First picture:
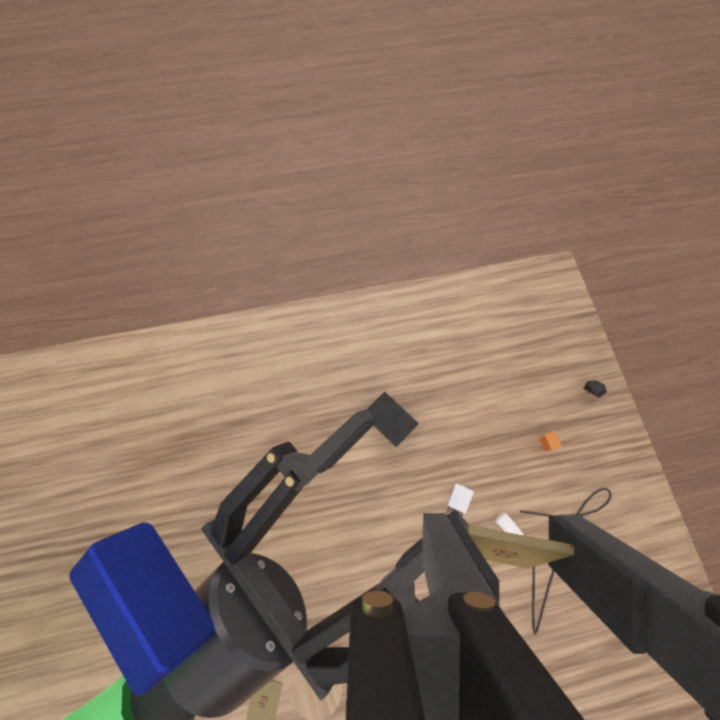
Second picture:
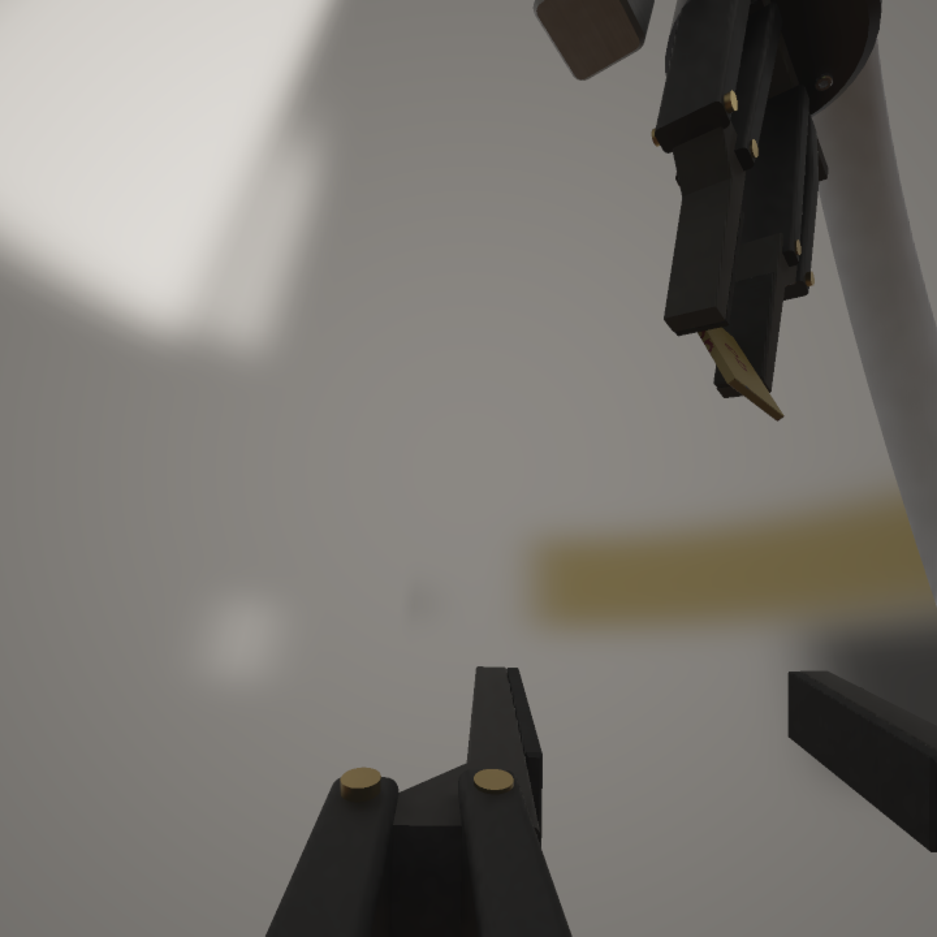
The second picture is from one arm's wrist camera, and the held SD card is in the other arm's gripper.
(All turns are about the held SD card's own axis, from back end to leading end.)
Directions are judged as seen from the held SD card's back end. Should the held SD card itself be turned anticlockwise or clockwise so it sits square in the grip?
anticlockwise
